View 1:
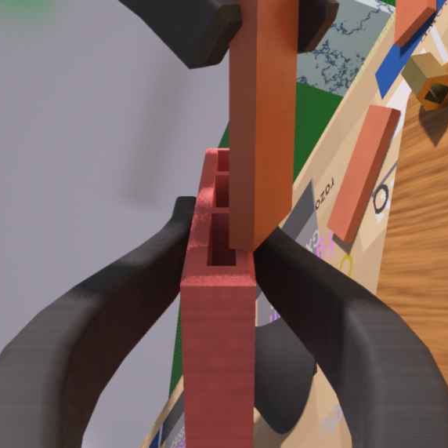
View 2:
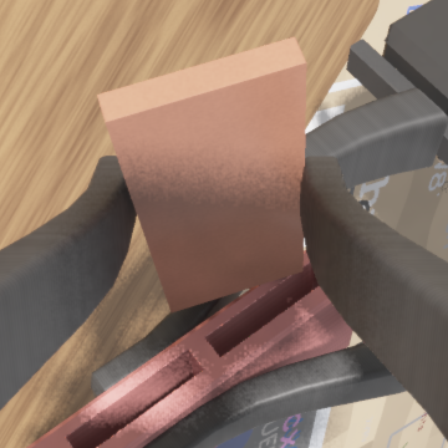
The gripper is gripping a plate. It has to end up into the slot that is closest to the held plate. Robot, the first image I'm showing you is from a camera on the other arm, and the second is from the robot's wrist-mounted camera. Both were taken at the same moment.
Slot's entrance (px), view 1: (222, 236)
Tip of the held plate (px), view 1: (263, 228)
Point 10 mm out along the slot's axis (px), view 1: (222, 197)
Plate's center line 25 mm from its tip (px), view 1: (265, 127)
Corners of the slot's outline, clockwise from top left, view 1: (211, 212), (235, 212), (236, 265), (206, 265)
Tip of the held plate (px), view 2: (234, 282)
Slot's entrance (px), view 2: (269, 306)
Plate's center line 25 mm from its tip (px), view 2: (227, 239)
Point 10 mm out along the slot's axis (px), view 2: (269, 289)
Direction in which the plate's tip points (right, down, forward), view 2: [0.07, 0.46, 0.89]
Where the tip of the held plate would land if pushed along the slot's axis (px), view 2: (234, 283)
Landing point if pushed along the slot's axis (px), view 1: (263, 231)

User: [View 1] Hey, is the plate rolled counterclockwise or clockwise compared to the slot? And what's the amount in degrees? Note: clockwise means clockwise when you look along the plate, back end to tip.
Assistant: 20° clockwise

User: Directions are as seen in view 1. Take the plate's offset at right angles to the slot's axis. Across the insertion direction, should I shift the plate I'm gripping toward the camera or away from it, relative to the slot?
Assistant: I should shift it toward the camera.

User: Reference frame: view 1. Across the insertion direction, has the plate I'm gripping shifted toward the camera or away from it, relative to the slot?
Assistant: It has shifted away from the camera.

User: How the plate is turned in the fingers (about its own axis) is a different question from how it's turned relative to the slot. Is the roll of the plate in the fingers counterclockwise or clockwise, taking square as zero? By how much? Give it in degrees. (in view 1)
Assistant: 17° counterclockwise

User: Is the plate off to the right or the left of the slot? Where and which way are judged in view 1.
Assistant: It's off to the right.

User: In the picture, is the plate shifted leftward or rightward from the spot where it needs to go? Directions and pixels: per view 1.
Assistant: It's shifted rightward.

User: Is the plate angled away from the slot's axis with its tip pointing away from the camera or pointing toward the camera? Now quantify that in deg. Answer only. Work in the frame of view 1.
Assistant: 3° toward

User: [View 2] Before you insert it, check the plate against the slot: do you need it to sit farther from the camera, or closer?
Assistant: Closer

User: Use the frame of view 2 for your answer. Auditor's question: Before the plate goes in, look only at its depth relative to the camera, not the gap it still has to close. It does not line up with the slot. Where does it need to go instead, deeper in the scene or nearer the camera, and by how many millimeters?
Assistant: Nearer the camera, 6.4 mm
